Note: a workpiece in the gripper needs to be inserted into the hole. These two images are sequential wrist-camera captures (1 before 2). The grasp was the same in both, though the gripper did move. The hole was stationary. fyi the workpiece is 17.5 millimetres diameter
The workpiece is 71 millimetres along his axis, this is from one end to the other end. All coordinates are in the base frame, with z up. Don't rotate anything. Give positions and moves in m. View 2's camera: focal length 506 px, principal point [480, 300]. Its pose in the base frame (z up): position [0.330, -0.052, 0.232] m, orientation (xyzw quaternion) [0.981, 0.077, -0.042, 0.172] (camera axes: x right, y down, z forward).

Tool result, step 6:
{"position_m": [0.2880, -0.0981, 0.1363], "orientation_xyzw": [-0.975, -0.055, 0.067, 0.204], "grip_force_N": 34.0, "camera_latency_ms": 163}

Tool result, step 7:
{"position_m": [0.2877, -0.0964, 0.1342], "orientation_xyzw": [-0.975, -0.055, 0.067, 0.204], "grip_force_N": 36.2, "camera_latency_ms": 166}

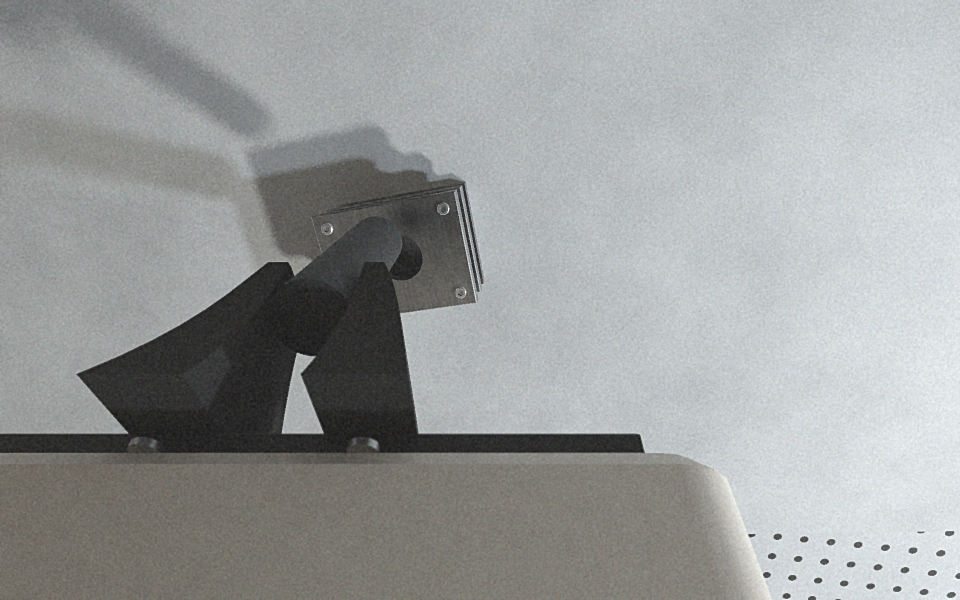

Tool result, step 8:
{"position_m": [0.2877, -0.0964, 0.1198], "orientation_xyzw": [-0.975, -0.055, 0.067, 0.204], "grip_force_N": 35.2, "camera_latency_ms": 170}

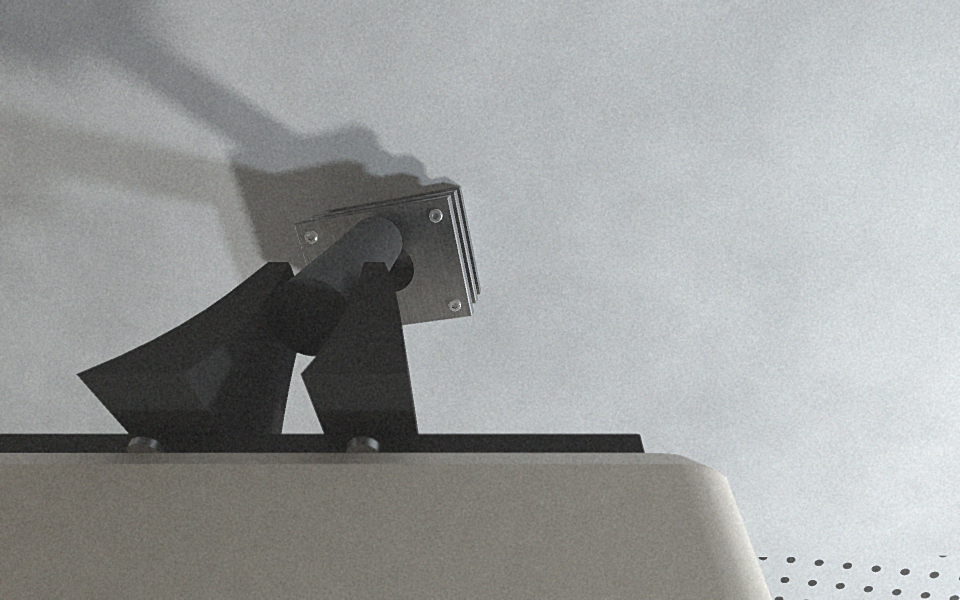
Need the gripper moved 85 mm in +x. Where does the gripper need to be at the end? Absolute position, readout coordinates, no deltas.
[0.3727, -0.0964, 0.1198]
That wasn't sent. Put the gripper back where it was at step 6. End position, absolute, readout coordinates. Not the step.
[0.2880, -0.0981, 0.1363]
